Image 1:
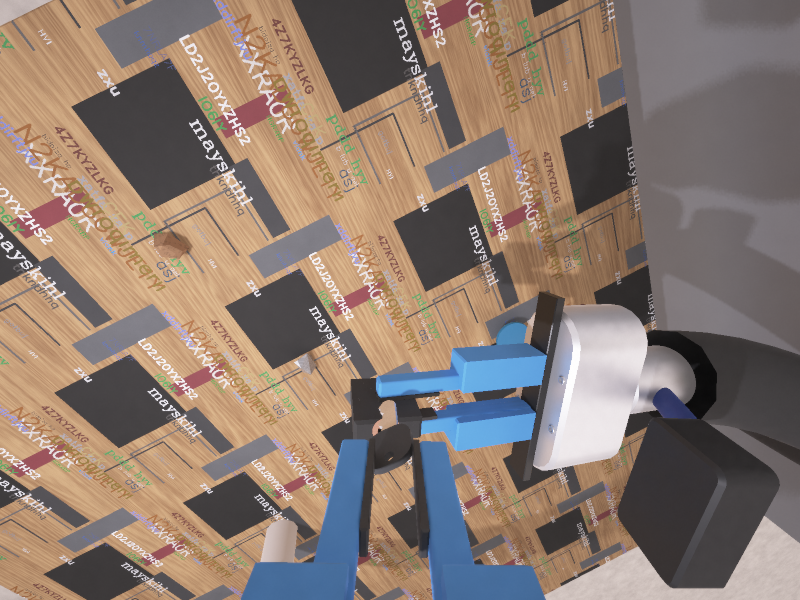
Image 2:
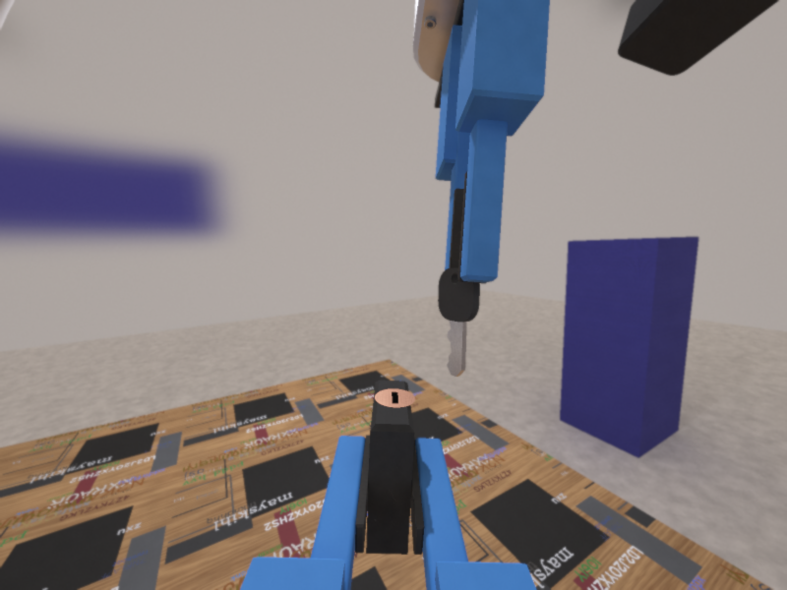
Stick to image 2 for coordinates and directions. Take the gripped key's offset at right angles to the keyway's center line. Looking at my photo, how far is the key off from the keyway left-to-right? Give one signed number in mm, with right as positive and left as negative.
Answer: +20.8 mm
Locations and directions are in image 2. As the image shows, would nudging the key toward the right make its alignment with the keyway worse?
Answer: Yes
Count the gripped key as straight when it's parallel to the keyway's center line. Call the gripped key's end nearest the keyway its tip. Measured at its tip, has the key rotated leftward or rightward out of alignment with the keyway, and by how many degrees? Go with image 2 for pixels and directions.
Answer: Rightward, 2°
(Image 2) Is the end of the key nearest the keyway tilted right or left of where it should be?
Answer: right
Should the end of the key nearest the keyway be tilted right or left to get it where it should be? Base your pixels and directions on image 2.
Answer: left
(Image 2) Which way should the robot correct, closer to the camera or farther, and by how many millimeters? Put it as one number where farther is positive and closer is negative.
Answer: -4.8 mm
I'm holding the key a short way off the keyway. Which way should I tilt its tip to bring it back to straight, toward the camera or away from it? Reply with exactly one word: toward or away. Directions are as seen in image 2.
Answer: away
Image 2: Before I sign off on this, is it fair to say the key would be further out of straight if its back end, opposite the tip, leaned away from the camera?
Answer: Yes
